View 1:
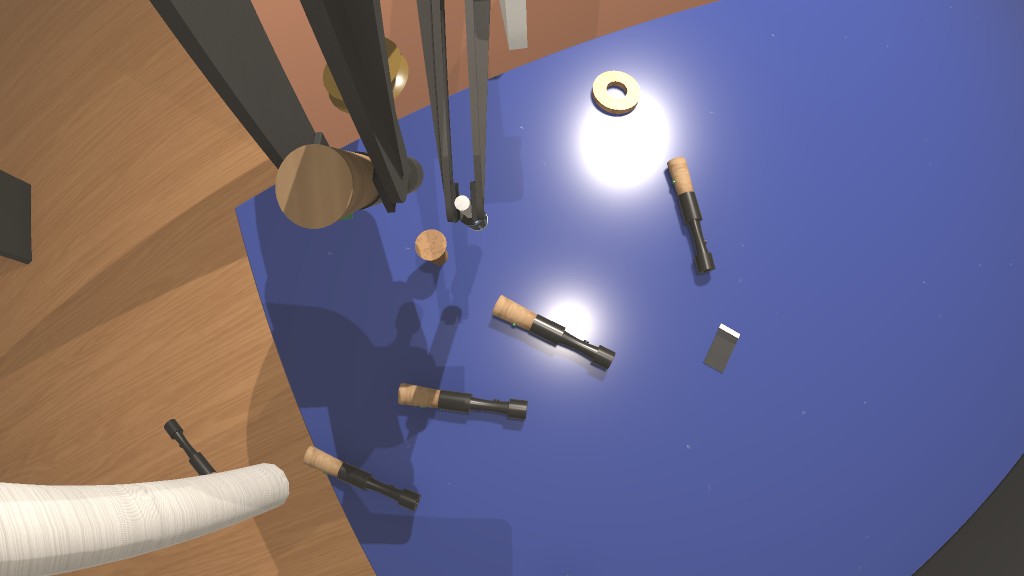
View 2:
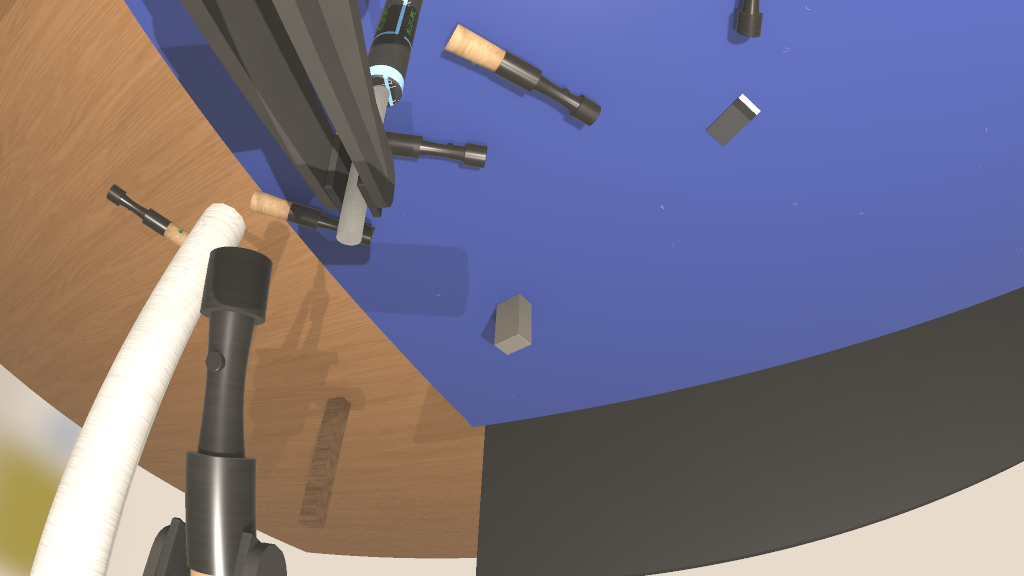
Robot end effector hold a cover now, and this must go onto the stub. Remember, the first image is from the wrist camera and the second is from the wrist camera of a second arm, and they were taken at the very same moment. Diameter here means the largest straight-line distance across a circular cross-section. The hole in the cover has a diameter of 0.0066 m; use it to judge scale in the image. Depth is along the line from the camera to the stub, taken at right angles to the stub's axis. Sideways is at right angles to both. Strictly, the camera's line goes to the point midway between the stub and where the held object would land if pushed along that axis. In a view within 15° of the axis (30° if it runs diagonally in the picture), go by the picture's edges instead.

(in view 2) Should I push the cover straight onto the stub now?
Not yet. Tilt the cover's back end 4° left and 8° towards the camera, pivoting on its leading end. Move the cover 24 mm right. Then push it straight on.
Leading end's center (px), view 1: (404, 175)
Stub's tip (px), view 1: (462, 202)
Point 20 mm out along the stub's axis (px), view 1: (457, 198)
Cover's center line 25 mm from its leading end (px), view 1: (391, 176)
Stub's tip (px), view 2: (348, 238)
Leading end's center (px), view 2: (241, 258)
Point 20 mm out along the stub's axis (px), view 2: (336, 312)
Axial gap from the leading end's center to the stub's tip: 12 mm
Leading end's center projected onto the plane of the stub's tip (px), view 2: (253, 215)
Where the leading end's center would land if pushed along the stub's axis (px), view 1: (410, 179)
